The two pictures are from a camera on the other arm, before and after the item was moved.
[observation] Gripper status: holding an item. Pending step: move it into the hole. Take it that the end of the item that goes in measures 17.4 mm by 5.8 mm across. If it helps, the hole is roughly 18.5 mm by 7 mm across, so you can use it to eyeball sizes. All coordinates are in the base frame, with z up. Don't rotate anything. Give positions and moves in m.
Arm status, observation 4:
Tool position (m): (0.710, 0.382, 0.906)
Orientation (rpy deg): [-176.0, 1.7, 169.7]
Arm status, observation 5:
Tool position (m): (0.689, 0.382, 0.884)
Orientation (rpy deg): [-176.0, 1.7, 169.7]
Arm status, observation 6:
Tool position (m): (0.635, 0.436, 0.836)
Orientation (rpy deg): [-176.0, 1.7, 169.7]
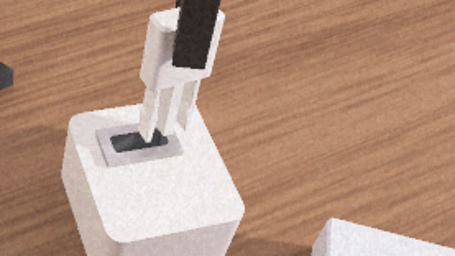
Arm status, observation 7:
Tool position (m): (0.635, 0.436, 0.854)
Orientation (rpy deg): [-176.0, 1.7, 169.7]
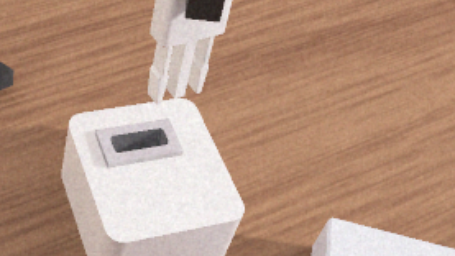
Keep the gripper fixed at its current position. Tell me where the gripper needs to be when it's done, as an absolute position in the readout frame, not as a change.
(0.635, 0.436, 0.854)

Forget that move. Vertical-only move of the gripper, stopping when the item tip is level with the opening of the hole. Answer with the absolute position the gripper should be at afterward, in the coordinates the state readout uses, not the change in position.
(0.635, 0.436, 0.831)

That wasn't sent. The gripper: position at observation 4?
(0.710, 0.382, 0.906)
